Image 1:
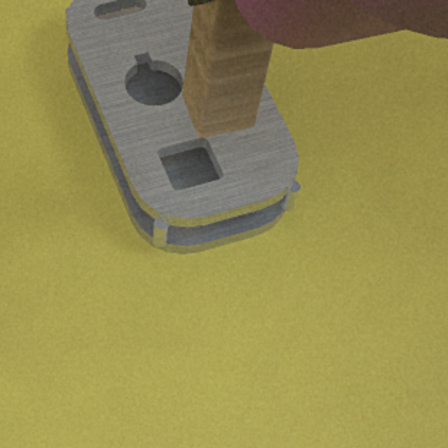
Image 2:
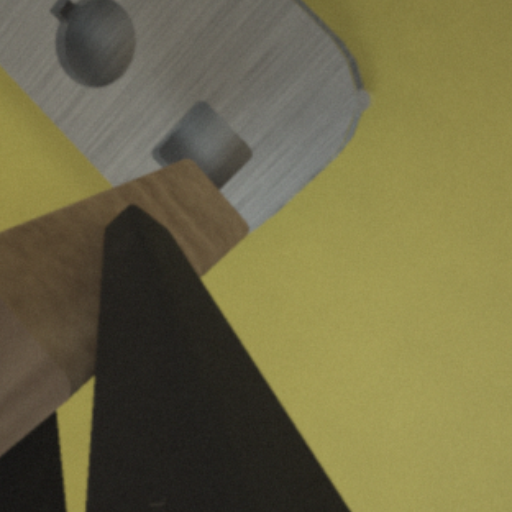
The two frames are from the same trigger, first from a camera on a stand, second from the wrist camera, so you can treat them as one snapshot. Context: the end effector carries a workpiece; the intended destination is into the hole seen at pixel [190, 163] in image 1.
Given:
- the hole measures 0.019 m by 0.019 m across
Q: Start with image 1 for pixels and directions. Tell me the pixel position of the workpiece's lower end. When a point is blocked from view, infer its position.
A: (218, 108)
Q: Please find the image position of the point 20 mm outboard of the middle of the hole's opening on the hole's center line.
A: (195, 127)
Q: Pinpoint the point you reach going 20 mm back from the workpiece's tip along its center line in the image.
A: (226, 65)
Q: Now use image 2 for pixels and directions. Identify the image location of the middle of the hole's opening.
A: (201, 153)
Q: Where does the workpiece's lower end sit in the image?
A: (184, 224)
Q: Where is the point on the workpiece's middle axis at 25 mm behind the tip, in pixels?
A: (143, 251)
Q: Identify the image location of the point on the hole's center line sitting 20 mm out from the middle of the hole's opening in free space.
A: (175, 161)
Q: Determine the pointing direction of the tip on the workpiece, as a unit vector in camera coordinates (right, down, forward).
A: [0.38, -0.26, 0.89]
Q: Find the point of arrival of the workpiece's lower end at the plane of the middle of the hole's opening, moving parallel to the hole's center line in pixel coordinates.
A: (240, 193)
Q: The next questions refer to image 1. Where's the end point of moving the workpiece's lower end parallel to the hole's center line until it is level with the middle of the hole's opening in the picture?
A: (205, 193)
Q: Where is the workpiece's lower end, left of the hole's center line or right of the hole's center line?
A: right
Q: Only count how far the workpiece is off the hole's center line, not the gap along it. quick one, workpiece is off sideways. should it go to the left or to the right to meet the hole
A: to the left
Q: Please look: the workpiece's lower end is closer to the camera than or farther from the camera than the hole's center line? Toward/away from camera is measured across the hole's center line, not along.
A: closer
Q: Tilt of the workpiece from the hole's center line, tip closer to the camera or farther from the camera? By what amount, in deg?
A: 1 degree farther
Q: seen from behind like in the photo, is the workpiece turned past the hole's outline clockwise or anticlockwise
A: clockwise
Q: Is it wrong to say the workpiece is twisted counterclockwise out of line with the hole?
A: Yes
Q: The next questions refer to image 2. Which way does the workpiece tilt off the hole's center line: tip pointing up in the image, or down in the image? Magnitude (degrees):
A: 1 degree up
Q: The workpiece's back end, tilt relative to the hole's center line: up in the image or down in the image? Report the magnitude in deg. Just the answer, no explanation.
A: 1 degree down
